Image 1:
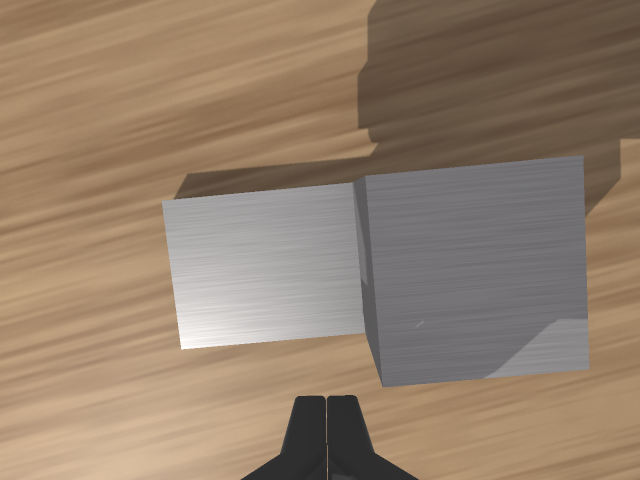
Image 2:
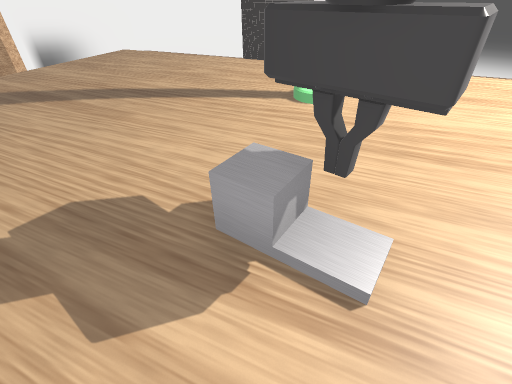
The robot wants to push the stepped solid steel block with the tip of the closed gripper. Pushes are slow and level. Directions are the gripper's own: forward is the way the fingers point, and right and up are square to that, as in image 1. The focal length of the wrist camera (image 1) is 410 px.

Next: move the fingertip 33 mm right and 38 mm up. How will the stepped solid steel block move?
It slides, and turns counterclockwise by about 20° (seen from above).

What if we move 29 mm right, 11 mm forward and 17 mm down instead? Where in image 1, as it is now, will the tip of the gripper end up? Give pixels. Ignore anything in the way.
(412, 451)

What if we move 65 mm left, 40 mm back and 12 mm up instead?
(18, 472)

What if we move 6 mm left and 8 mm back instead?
(305, 436)
